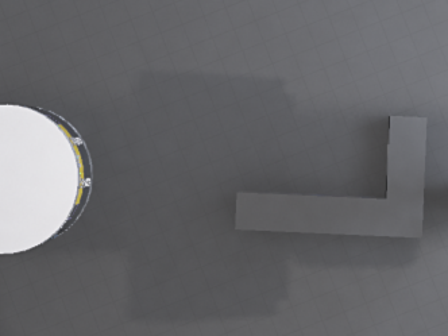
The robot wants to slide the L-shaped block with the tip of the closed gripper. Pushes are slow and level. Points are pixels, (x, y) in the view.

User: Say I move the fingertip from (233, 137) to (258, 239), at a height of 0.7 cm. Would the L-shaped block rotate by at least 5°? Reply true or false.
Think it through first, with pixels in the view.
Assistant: In the view, it goes mostly down.
The center of mass is at (353, 196).
The push's line passes left of the center of mass.
Pushing down, left of the center of mass, turns it counterclockwise.
Answer: true
